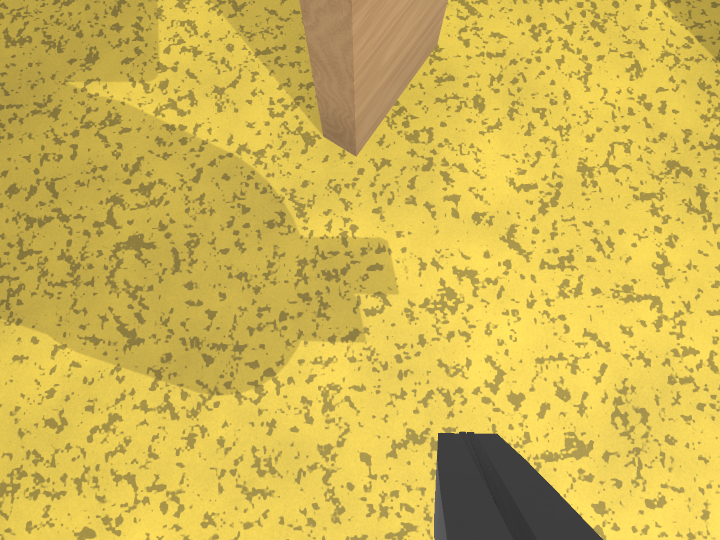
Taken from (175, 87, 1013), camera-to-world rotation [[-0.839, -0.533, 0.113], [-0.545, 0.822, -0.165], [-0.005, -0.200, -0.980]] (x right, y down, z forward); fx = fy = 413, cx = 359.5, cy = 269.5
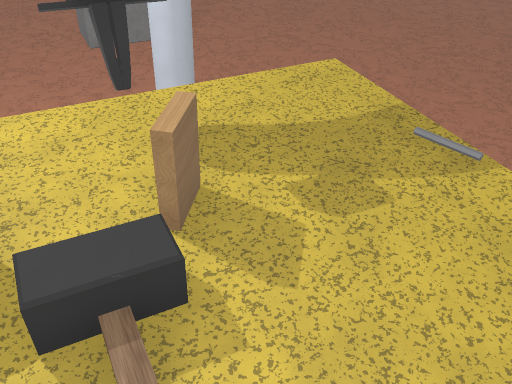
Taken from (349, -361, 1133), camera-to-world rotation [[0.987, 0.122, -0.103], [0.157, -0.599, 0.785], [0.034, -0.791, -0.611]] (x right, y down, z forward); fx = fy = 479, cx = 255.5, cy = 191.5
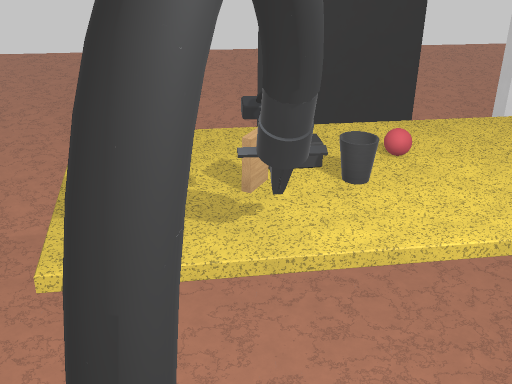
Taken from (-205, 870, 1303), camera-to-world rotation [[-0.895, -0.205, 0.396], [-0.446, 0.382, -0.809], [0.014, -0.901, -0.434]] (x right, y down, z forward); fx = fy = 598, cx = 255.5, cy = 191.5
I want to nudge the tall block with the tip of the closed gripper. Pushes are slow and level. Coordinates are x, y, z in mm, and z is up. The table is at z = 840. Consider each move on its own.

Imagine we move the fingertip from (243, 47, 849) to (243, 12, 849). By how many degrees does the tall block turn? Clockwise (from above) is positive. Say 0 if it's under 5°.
0

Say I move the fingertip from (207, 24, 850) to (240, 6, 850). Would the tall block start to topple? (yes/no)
no
